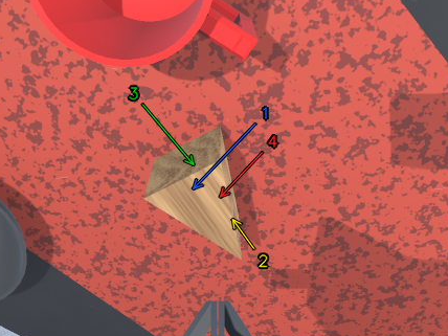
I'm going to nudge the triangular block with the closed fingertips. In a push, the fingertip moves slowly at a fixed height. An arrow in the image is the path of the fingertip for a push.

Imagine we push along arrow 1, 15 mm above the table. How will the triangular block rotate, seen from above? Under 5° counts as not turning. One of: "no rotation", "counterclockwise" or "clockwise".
counterclockwise
